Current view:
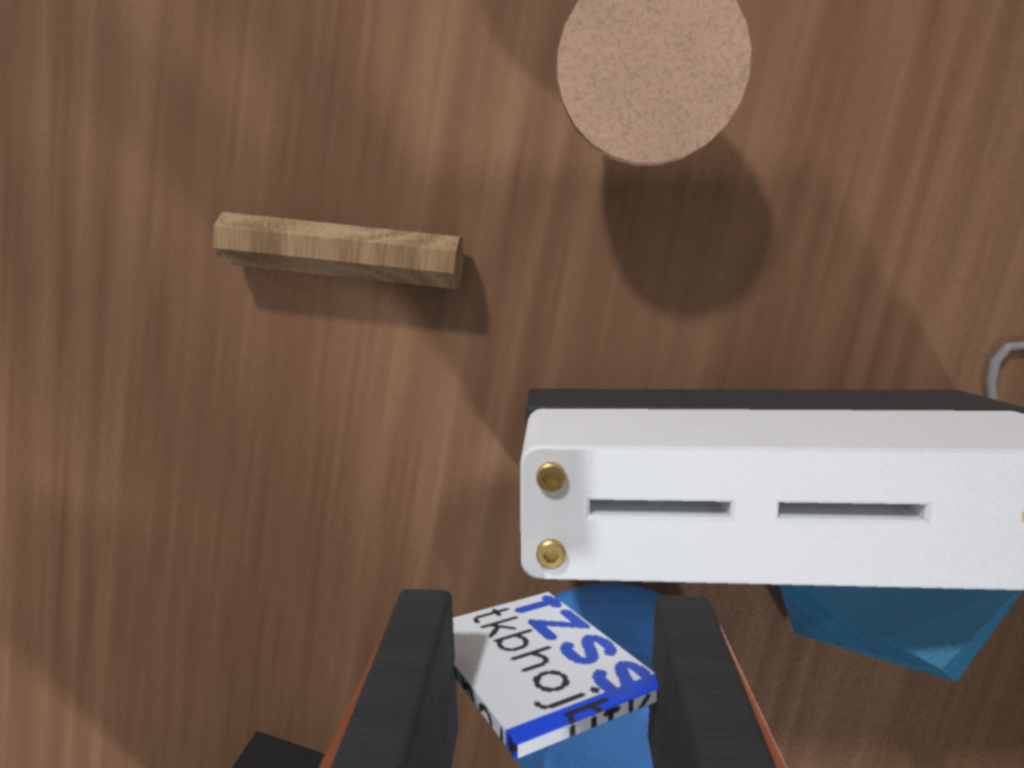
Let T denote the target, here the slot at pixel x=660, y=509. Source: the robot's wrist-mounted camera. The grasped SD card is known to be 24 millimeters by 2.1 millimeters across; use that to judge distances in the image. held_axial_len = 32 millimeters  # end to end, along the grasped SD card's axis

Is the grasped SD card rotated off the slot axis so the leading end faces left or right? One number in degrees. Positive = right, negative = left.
-32
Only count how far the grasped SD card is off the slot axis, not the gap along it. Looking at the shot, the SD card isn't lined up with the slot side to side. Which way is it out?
Left
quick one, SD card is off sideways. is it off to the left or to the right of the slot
to the left
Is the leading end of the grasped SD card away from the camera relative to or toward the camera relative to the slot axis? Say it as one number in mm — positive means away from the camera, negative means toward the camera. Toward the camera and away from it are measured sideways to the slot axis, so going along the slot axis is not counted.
+14.5
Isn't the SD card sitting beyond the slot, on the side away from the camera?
Yes
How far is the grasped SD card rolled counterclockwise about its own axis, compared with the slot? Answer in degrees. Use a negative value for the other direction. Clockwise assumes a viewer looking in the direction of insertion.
0
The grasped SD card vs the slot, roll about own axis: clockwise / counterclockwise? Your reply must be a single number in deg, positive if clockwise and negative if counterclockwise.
0
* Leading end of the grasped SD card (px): (489, 613)
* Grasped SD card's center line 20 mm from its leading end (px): (549, 671)
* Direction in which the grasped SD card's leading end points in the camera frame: [-0.47, -0.10, 0.88]
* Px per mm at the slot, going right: 5.7
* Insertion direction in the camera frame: [0.07, -0.16, 0.98]
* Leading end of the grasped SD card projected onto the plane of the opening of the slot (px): (492, 594)
